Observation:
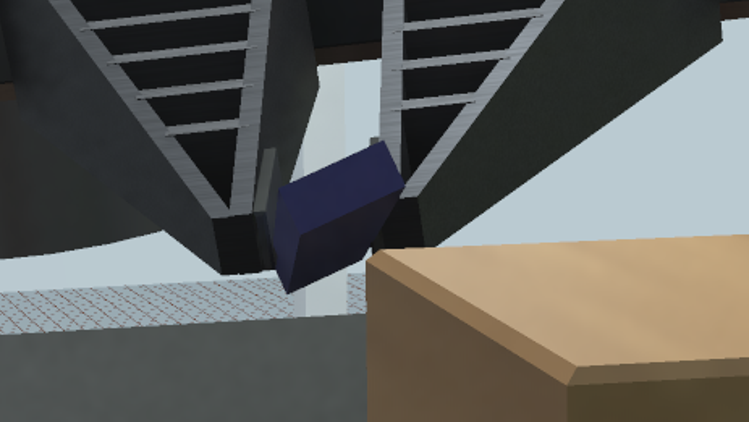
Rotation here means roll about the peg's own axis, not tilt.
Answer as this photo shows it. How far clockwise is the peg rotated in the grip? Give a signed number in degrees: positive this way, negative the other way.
-19

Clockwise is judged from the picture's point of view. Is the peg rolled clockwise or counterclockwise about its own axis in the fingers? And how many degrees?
19 degrees counterclockwise

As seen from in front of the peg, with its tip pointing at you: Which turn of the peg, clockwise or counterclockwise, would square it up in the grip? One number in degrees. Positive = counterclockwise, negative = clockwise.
-19
